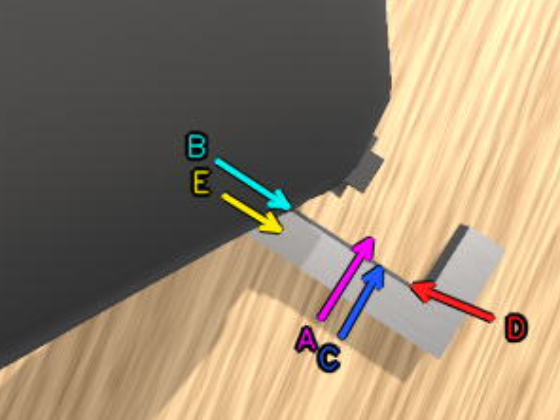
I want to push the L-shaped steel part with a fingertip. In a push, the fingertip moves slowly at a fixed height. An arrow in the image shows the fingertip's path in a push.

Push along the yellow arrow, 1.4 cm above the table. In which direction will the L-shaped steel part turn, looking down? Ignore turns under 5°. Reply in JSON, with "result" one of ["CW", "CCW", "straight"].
{"result": "straight"}
